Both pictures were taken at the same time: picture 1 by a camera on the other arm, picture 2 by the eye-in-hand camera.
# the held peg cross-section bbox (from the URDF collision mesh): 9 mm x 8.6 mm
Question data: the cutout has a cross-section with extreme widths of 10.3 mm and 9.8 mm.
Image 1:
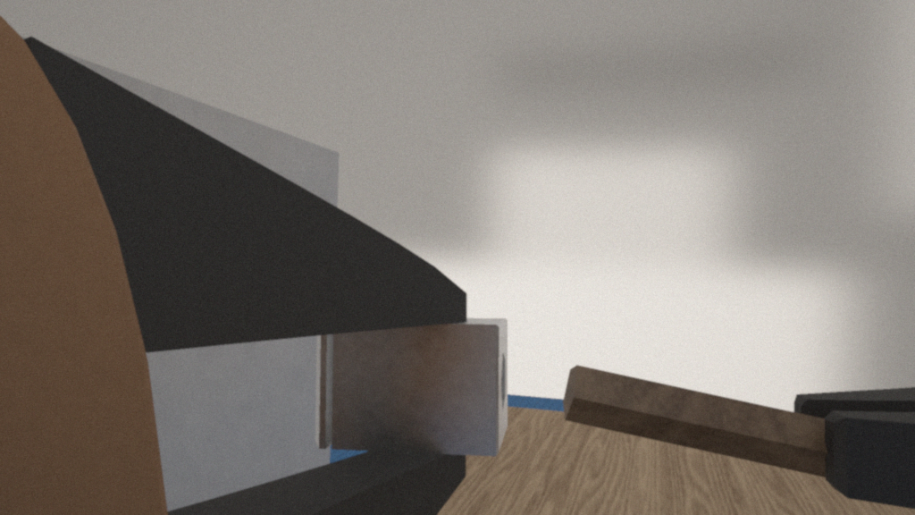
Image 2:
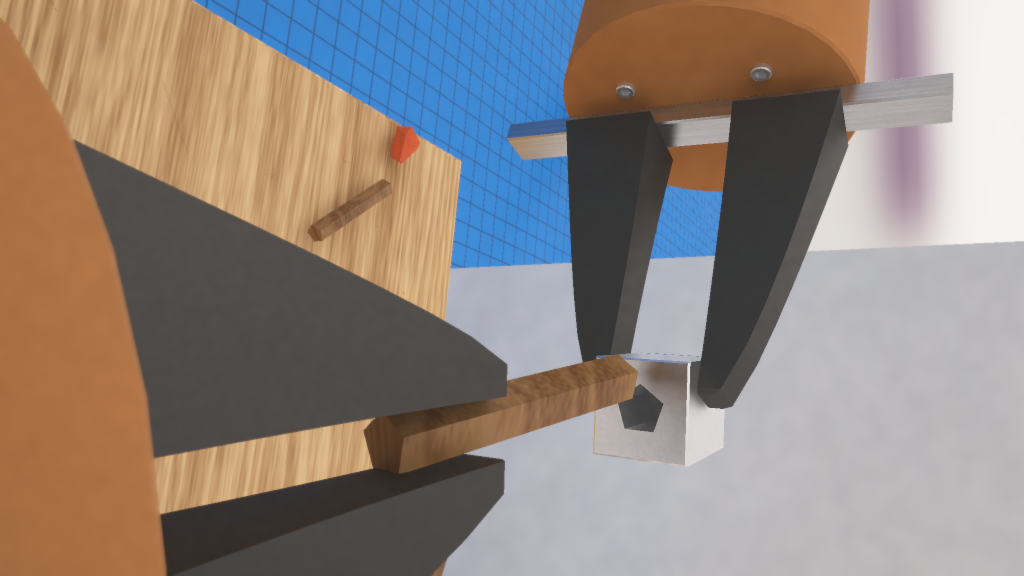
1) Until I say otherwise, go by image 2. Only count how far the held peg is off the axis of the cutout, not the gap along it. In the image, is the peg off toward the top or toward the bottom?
Top

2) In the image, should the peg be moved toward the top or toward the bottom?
Bottom

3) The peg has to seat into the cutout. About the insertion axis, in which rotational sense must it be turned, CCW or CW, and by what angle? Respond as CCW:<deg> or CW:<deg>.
CW:2.7

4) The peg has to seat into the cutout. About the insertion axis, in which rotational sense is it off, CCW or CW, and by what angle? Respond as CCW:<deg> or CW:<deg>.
CCW:2.7

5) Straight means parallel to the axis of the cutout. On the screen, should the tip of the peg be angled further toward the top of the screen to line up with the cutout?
No

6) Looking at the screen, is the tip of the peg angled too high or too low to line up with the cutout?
Too high

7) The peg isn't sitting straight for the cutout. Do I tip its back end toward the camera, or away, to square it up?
Toward

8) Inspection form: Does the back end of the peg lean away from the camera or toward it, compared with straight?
The back end leans 13.3° away from the camera.

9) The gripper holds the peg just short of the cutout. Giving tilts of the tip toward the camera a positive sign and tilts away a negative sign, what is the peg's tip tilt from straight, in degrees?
+13.3°
